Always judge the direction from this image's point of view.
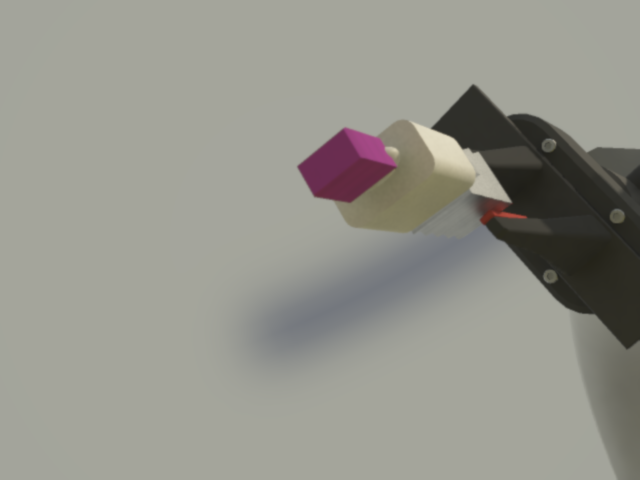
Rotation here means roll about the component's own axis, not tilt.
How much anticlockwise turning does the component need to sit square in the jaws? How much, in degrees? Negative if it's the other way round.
9
